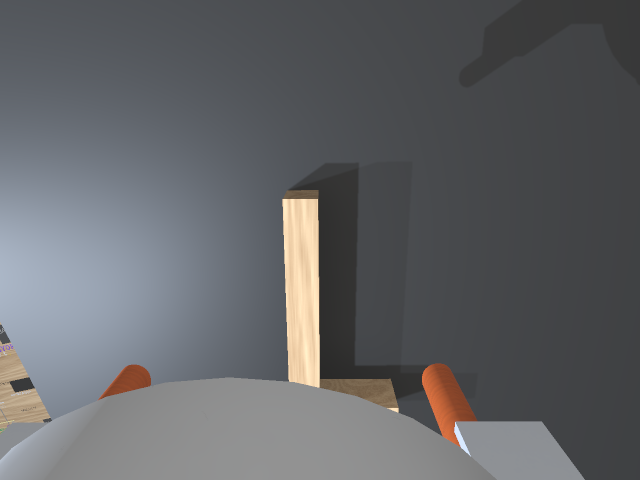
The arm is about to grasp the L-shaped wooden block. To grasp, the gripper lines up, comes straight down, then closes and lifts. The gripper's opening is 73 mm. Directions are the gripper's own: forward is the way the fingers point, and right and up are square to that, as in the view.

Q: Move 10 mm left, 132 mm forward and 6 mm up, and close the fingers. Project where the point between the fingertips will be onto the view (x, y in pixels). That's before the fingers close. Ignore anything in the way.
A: (288, 230)

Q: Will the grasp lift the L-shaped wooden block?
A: Yes.
